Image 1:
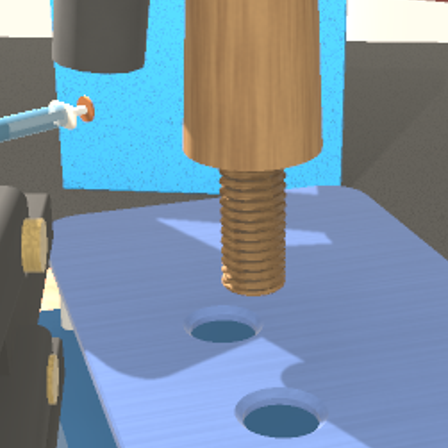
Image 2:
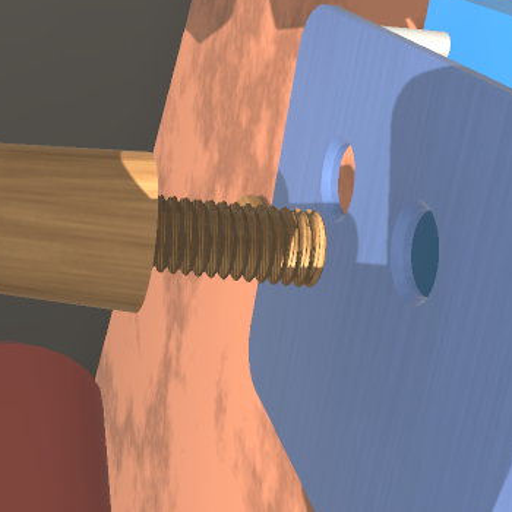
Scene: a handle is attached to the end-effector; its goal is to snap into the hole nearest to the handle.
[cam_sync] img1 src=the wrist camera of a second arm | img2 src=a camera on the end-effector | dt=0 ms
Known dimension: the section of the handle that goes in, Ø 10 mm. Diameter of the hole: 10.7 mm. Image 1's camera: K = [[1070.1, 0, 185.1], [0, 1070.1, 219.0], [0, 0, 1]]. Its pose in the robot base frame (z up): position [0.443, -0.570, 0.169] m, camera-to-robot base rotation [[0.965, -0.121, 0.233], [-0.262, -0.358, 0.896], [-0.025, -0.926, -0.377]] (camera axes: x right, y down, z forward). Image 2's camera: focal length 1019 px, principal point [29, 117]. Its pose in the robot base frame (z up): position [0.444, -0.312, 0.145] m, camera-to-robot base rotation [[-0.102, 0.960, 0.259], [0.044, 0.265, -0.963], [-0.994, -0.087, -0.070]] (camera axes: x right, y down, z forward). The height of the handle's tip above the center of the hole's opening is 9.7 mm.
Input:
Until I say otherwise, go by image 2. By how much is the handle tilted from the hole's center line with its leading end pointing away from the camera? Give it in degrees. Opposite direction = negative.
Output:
-1
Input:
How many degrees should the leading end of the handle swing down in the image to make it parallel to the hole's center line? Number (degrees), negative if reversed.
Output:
-1
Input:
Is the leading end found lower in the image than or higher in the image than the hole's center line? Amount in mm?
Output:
Lower, 1 mm
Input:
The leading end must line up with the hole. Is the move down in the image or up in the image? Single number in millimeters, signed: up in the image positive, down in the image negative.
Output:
1
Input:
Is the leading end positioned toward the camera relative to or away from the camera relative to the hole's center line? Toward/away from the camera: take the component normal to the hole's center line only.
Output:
Away
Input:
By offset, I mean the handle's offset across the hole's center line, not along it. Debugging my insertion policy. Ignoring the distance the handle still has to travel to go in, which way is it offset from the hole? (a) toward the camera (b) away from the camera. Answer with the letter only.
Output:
b
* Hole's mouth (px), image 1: [223, 323]
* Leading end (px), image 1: [253, 282]
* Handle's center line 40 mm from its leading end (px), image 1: [251, 23]
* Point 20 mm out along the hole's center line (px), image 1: [221, 207]
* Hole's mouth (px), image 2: [413, 252]
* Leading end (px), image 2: [313, 249]
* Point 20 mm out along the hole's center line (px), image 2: [250, 239]
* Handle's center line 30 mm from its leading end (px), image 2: [78, 225]
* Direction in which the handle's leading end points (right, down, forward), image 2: [0.99, 0.11, 0.05]
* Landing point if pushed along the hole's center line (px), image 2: [388, 255]
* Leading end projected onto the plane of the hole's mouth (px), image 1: [253, 338]
